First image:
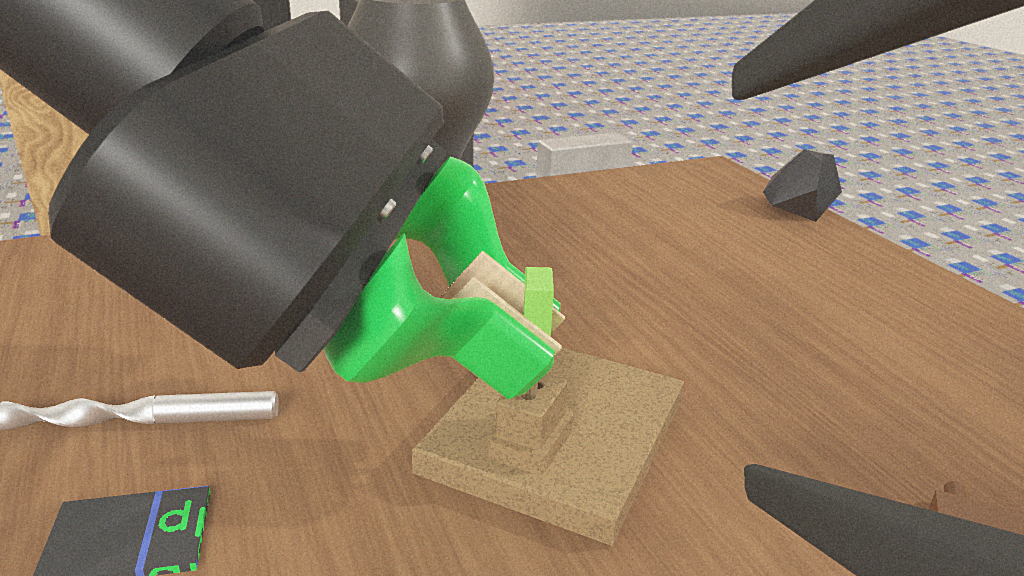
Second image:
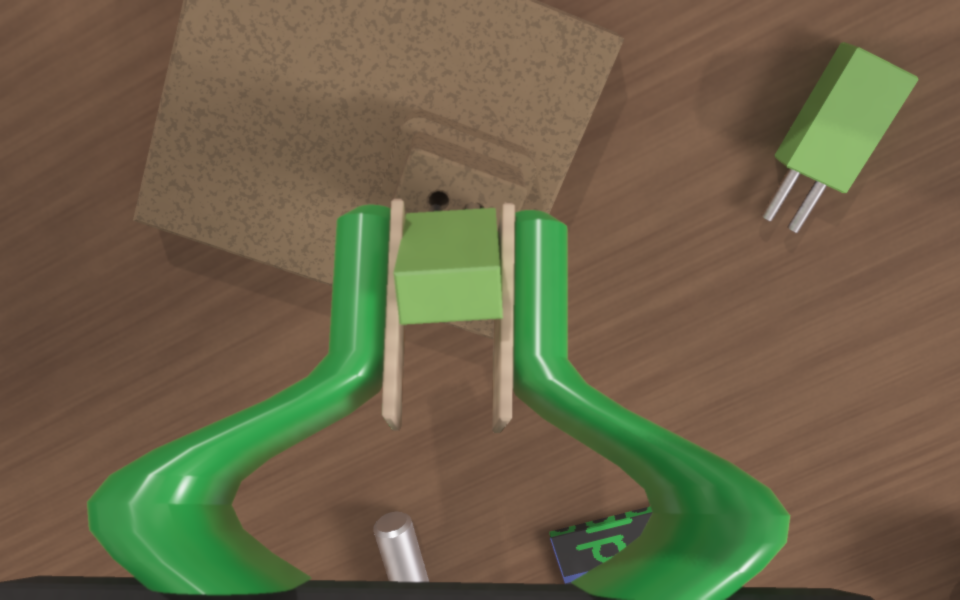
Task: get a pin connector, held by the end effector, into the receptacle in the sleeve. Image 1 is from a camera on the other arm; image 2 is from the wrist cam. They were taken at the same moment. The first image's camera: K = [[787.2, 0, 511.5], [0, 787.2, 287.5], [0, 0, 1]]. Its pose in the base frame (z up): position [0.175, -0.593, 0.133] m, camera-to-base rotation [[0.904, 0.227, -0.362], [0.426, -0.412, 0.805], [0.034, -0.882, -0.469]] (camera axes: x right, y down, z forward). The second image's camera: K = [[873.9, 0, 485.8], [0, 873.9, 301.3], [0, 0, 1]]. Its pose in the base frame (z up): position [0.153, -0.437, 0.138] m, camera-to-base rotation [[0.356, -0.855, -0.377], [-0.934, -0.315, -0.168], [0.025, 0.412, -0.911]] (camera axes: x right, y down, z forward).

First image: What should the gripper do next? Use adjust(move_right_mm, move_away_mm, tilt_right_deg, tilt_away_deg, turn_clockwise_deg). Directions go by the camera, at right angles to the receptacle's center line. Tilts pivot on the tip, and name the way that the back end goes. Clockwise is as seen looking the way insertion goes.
adjust(0.1, -0.3, 0, -1, 24)
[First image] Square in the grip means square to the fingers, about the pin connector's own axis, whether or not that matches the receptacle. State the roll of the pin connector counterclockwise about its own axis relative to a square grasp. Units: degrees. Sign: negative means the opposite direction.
6
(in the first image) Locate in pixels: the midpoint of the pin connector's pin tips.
(532, 386)
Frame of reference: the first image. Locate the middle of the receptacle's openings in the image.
(533, 390)
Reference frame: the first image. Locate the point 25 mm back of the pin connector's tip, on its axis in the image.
(538, 293)
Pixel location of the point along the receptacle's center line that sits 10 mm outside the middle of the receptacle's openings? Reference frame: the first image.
(535, 354)
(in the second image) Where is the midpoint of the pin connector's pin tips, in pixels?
(454, 210)
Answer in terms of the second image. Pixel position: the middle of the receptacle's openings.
(456, 207)
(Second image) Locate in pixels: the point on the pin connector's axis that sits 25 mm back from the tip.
(449, 282)
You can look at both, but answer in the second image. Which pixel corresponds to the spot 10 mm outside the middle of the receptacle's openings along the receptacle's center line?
(456, 232)
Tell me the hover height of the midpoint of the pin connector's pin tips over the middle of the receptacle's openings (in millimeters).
0.8 mm
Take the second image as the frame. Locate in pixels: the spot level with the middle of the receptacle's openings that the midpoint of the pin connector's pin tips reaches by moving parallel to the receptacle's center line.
(454, 208)
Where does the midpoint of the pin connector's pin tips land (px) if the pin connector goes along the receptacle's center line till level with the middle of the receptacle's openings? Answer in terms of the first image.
(532, 389)
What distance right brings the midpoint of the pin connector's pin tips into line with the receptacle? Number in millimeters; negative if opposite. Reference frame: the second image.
0.3
